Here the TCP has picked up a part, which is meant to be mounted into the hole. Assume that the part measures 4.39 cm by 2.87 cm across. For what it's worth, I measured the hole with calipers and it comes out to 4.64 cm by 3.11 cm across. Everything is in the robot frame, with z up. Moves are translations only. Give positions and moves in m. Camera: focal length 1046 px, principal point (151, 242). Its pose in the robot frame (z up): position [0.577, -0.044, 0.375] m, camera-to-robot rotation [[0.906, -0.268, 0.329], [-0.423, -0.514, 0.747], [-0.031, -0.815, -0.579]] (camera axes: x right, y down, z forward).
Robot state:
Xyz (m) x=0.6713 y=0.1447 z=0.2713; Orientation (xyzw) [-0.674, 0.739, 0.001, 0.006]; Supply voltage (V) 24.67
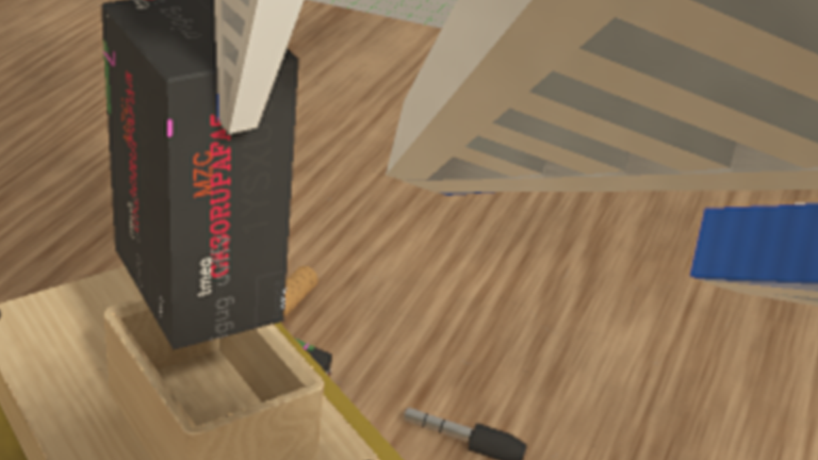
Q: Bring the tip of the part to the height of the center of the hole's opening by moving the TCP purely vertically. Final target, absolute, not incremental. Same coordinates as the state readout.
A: x=0.6713 y=0.1447 z=0.2521
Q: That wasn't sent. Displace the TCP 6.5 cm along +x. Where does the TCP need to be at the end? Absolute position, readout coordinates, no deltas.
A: x=0.7363 y=0.1447 z=0.2713
